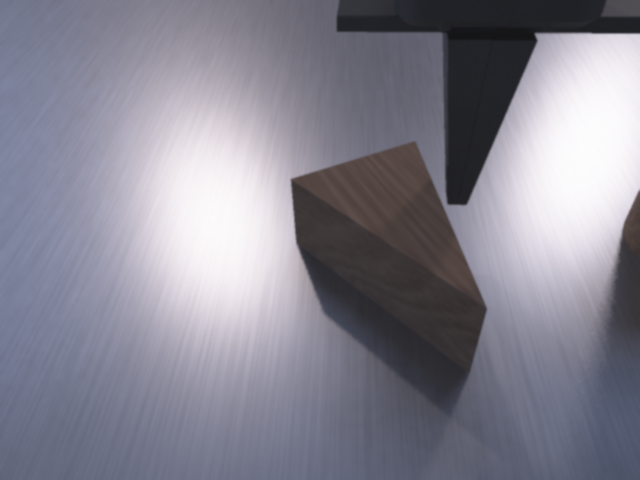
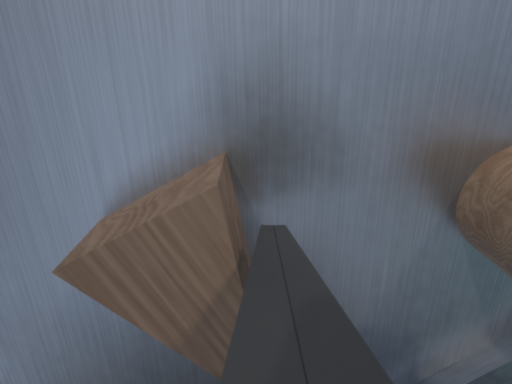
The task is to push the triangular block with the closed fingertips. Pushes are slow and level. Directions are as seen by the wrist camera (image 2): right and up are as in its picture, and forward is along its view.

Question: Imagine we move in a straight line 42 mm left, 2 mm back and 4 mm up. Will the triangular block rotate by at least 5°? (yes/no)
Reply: yes

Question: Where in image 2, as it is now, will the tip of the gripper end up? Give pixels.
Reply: (161, 226)

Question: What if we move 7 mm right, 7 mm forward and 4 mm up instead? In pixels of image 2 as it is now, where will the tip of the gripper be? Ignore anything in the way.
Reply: (288, 223)

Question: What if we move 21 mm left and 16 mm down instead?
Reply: (218, 276)

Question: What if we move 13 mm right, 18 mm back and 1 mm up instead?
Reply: (313, 238)

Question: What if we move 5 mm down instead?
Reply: (272, 249)

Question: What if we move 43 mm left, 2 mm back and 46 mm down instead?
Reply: (159, 357)

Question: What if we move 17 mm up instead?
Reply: (272, 191)
